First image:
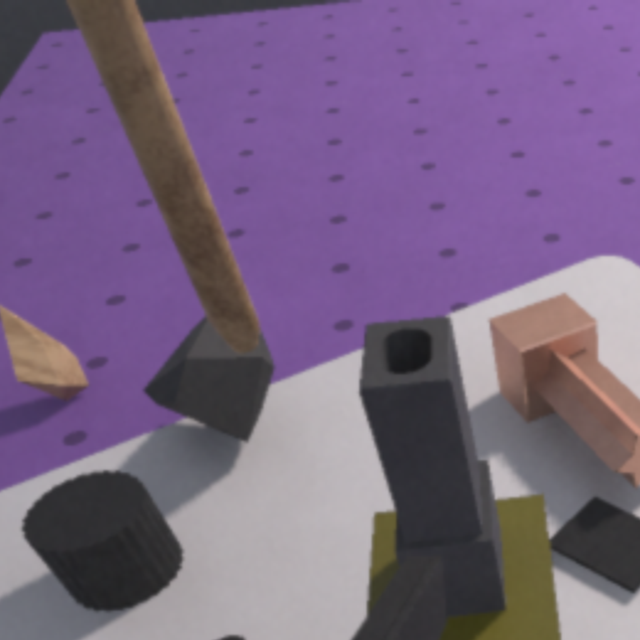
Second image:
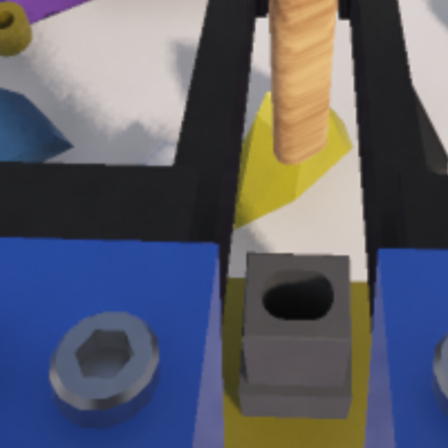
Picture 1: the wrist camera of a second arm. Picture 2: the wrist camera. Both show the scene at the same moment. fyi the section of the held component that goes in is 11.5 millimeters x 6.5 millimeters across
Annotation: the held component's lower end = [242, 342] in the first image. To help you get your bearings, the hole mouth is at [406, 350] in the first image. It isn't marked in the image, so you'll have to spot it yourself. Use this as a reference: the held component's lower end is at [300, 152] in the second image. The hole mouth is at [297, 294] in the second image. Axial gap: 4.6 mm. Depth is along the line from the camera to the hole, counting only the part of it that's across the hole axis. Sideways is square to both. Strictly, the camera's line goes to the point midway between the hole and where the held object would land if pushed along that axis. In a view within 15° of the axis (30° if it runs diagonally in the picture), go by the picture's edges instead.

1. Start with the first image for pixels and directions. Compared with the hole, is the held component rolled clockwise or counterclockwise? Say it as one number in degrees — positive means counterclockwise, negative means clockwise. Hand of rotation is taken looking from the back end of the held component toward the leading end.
29

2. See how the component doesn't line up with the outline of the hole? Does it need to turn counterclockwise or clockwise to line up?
clockwise
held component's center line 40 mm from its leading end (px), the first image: [127, 66]
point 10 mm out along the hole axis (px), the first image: [393, 296]
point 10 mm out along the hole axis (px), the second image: [297, 277]
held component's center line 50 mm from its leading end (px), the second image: [302, 18]
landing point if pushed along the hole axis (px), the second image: [299, 162]
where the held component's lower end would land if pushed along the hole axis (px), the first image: [252, 365]
